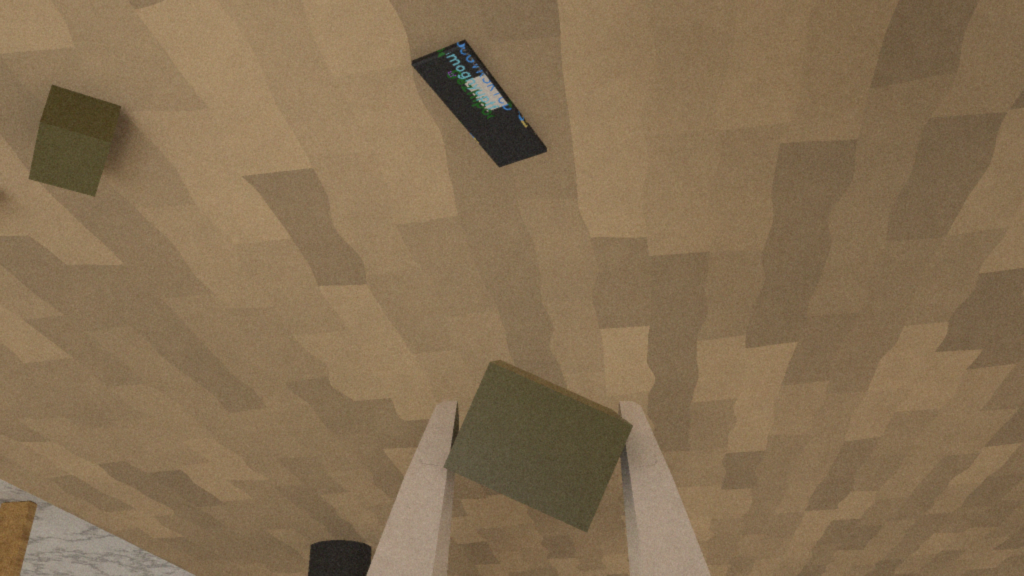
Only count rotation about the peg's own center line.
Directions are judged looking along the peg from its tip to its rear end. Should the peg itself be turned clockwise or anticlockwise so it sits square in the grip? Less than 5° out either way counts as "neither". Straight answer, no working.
Clockwise
